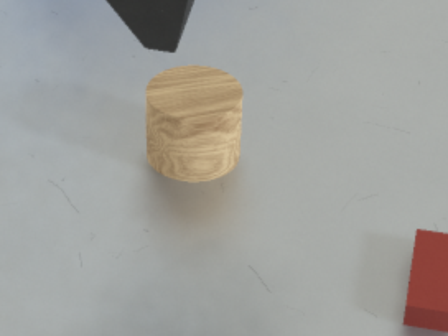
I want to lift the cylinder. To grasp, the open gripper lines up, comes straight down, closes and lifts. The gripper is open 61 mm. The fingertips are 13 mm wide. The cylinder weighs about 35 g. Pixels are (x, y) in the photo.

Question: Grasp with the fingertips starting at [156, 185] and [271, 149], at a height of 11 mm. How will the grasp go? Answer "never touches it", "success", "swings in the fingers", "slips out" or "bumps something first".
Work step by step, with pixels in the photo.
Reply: Way in: clear.
The fingers overlap it by 25 mm from their tips.
They meet a corner or a slope.
That's too steep for friction to hold.
Answer: slips out
